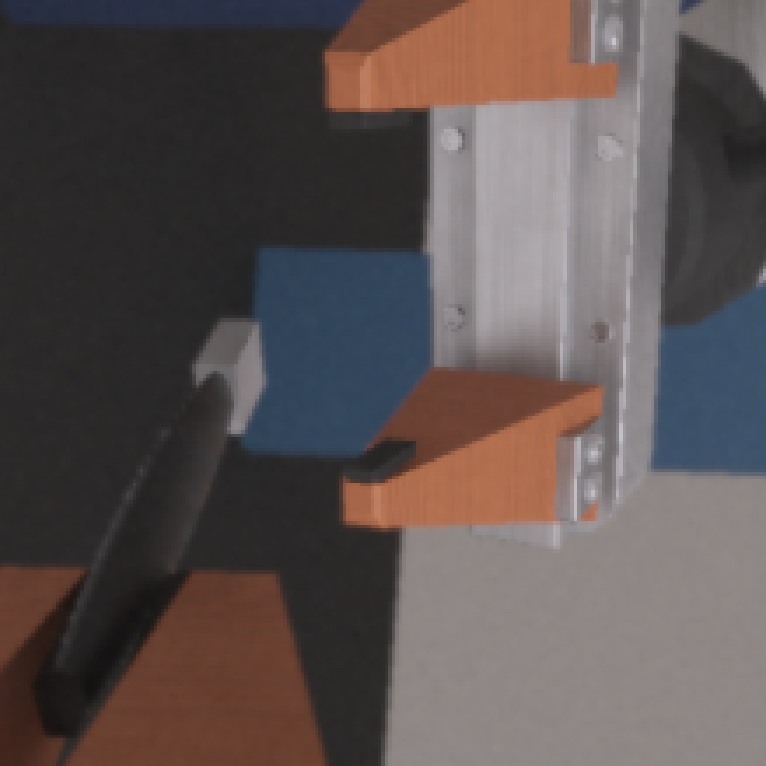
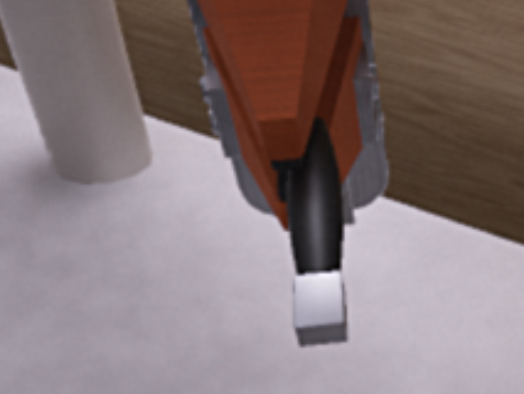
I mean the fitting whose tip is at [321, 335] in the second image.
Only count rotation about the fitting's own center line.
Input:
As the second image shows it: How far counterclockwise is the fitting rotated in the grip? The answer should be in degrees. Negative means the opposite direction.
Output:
0
